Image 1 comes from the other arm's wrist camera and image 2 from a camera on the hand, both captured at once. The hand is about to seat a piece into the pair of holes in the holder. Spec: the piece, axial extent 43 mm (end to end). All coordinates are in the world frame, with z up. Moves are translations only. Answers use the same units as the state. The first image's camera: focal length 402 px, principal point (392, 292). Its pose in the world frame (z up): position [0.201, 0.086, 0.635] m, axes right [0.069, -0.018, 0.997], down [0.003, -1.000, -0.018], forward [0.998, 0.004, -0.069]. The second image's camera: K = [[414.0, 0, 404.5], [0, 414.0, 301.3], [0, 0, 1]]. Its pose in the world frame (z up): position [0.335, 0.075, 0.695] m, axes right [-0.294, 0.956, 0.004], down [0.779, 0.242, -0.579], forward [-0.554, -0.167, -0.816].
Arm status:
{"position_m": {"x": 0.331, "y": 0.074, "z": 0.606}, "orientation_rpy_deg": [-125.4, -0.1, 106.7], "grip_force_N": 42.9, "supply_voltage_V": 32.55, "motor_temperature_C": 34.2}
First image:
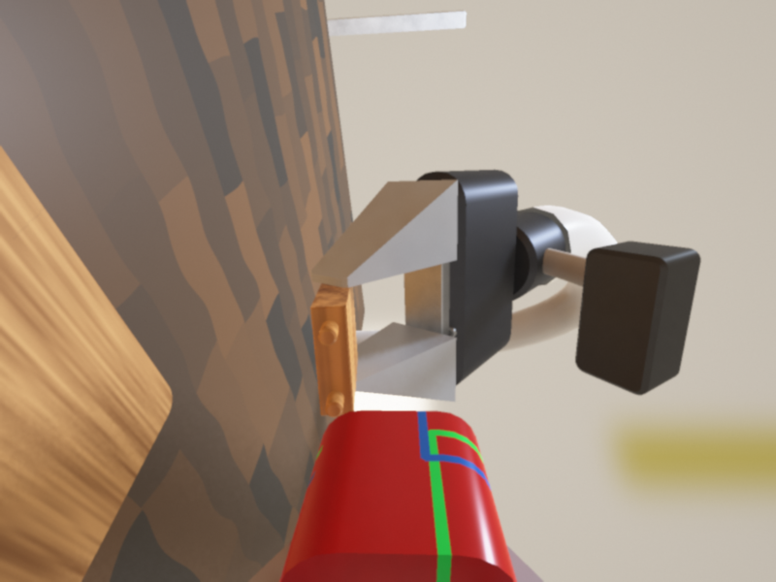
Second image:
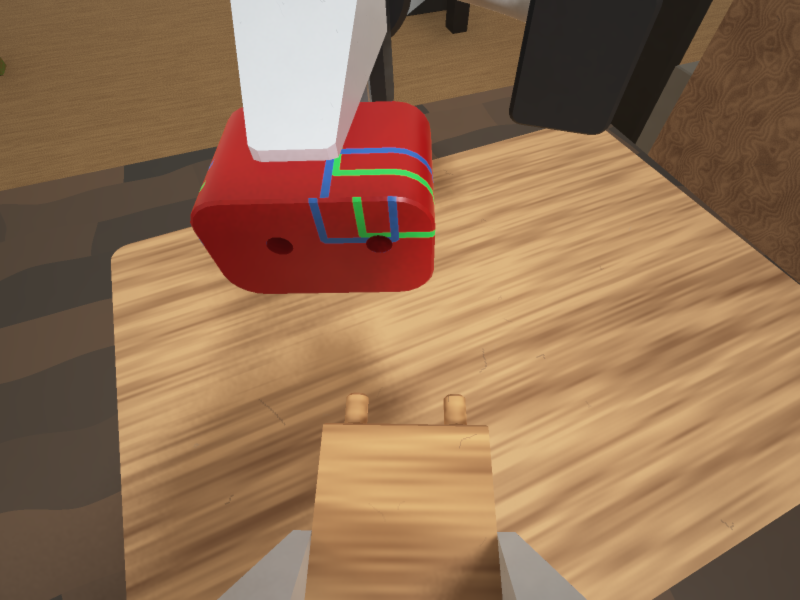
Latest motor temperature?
34.2 C
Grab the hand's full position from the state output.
{"x": 0.331, "y": 0.074, "z": 0.606}
